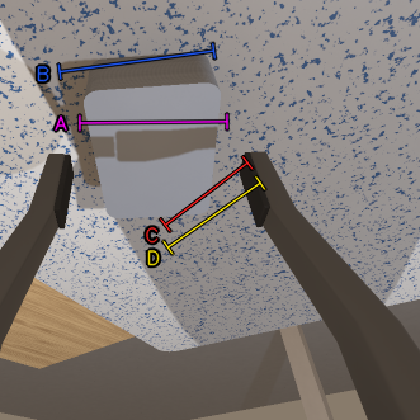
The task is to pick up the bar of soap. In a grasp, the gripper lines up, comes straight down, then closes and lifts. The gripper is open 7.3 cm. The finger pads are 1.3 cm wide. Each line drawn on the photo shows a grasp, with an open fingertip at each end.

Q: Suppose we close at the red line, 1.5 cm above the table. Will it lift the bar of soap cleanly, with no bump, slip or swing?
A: No
